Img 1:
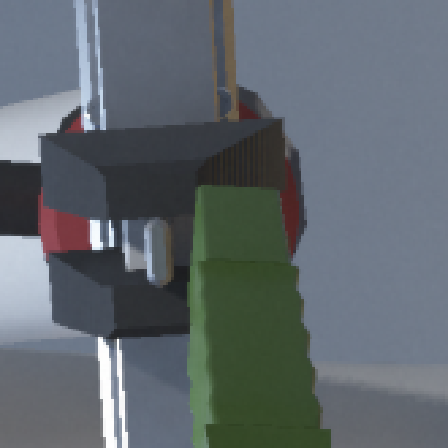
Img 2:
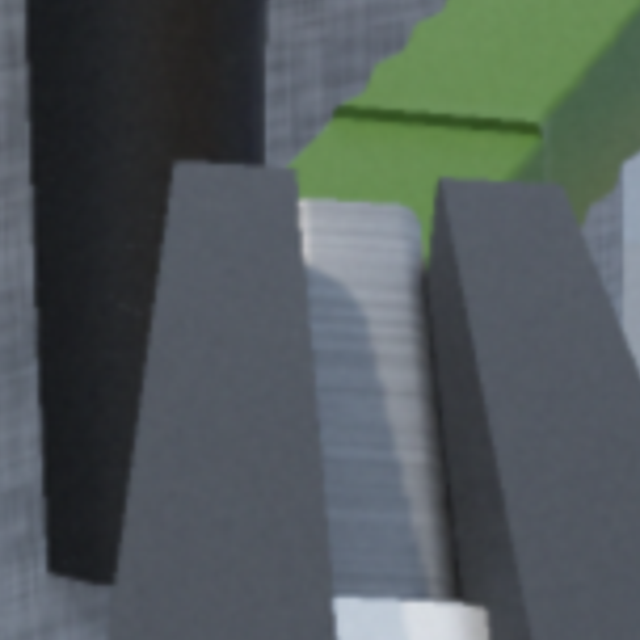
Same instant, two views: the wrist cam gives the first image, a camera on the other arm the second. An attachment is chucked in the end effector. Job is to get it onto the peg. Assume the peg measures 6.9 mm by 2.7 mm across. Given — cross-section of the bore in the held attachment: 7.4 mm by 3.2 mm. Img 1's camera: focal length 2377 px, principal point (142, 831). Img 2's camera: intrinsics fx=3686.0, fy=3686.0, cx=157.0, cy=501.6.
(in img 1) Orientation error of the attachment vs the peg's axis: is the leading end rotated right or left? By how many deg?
left, 2°
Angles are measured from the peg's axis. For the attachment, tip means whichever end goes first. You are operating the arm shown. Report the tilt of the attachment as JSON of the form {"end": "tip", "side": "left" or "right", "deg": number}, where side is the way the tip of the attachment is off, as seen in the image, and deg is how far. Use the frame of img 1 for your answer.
{"end": "tip", "side": "left", "deg": 2}
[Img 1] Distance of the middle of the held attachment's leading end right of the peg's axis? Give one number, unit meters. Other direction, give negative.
0.008
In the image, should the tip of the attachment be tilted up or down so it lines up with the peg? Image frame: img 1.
down
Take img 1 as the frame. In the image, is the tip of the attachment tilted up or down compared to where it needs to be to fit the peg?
up
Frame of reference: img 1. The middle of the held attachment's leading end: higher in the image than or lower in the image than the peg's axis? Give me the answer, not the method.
higher
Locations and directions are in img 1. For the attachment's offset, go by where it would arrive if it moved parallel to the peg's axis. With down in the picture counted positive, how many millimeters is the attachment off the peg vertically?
-1 mm
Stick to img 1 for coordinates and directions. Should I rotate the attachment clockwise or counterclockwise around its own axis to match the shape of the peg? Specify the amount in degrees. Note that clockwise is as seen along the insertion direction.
counterclockwise, 8°
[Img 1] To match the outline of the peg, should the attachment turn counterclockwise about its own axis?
yes
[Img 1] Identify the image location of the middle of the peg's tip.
(158, 252)
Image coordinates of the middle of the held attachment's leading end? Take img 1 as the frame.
(233, 244)
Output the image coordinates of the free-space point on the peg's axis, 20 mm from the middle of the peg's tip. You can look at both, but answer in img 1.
(155, 261)
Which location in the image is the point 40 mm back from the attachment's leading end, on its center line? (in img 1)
(255, 429)
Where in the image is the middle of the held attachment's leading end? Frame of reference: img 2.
(325, 326)
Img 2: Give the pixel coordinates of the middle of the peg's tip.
(350, 221)
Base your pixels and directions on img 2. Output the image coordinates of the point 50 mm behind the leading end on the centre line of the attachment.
(600, 9)
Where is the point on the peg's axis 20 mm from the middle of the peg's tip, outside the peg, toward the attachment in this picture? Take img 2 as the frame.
(338, 60)
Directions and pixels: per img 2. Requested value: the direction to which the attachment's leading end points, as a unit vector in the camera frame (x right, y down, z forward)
[-0.38, 0.43, -0.82]
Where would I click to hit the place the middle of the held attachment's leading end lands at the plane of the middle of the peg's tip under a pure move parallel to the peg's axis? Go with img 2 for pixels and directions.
(327, 359)
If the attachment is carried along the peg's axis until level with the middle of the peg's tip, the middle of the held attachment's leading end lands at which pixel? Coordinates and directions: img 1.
(232, 242)
